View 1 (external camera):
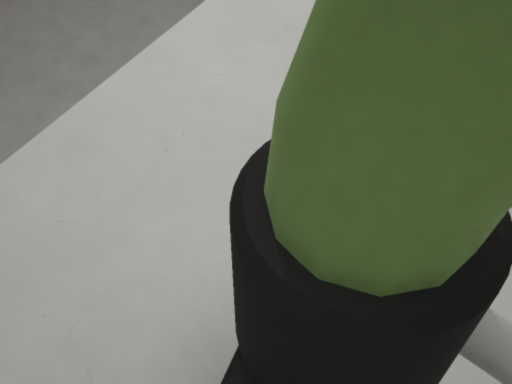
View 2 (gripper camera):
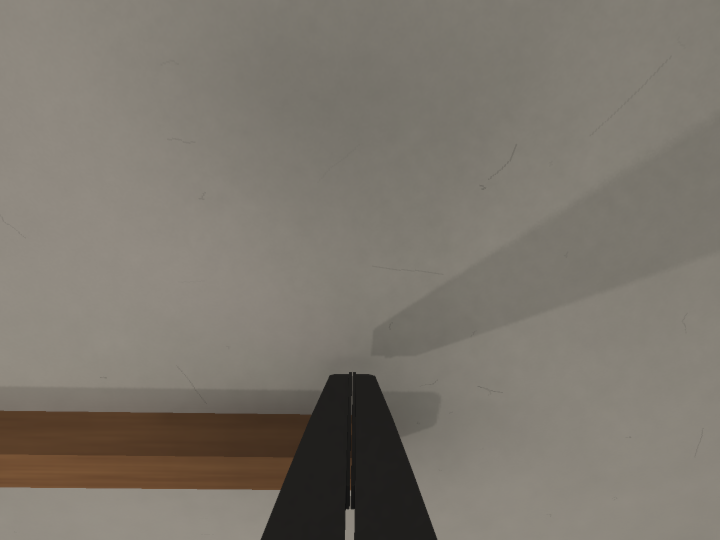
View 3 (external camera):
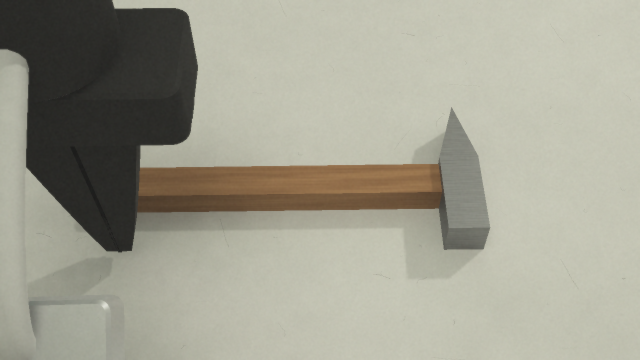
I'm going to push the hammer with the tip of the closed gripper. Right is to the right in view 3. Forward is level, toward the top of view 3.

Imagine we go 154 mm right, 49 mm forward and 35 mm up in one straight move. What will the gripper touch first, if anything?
Nothing
